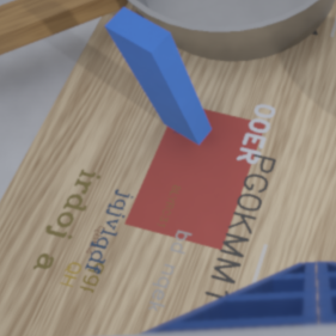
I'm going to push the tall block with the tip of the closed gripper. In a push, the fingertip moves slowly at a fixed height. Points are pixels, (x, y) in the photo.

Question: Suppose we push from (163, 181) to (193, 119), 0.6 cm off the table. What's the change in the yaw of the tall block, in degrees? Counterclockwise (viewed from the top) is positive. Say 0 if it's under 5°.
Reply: 46
